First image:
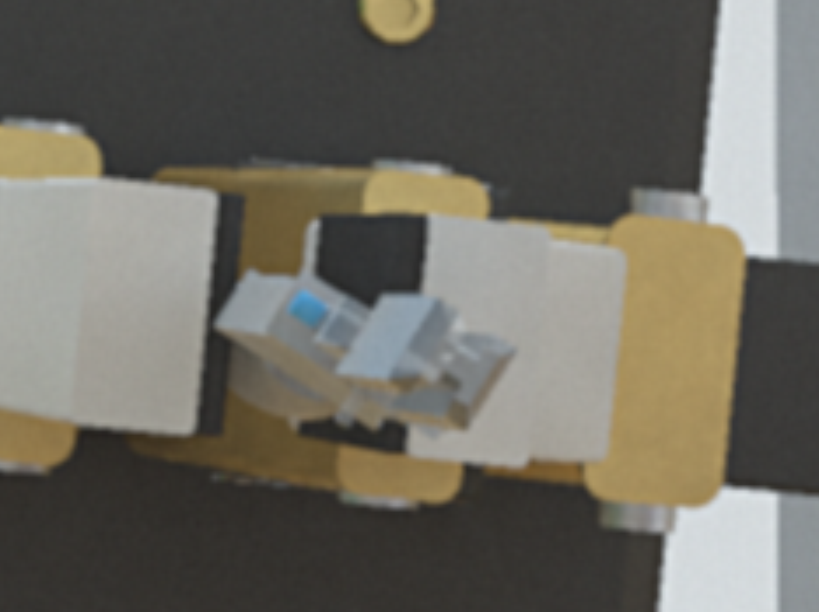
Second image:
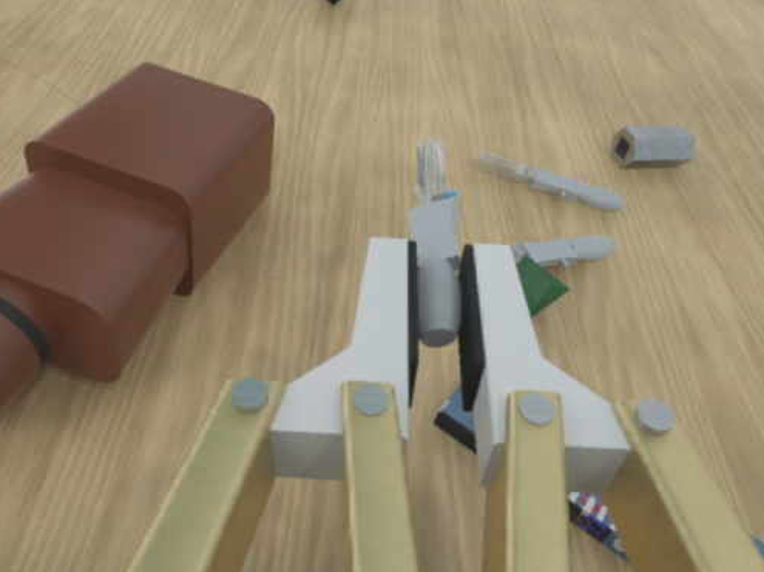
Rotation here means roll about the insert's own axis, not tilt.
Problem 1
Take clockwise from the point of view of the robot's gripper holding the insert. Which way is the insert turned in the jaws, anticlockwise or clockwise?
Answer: anticlockwise

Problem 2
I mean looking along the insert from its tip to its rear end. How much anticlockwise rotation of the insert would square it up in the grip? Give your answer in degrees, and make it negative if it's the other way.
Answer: +27
